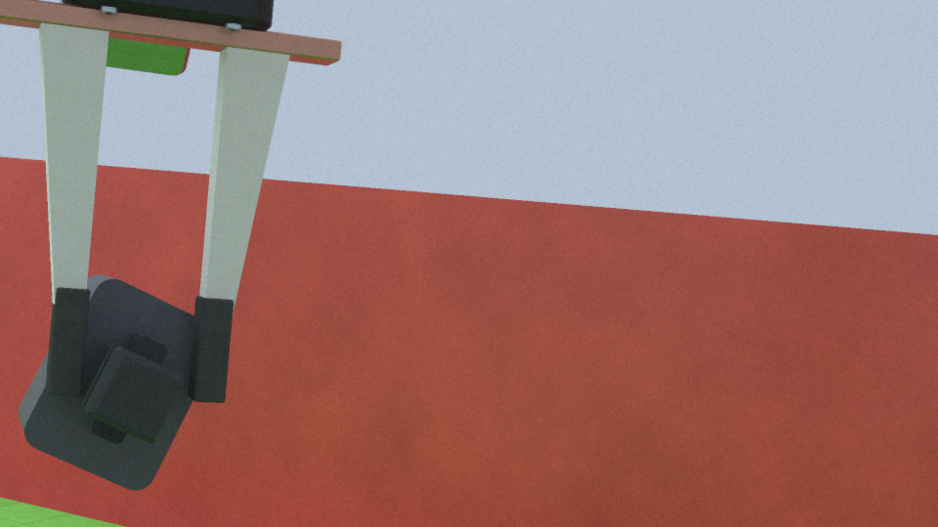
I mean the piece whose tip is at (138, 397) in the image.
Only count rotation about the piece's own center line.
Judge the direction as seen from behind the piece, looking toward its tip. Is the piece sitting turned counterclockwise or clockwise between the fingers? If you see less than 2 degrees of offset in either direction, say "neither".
Counterclockwise
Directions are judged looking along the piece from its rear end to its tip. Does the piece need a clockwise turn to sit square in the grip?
Yes
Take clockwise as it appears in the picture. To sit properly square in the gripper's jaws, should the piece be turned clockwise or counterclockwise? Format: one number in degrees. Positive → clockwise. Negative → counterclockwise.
-22
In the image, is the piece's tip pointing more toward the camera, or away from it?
Toward
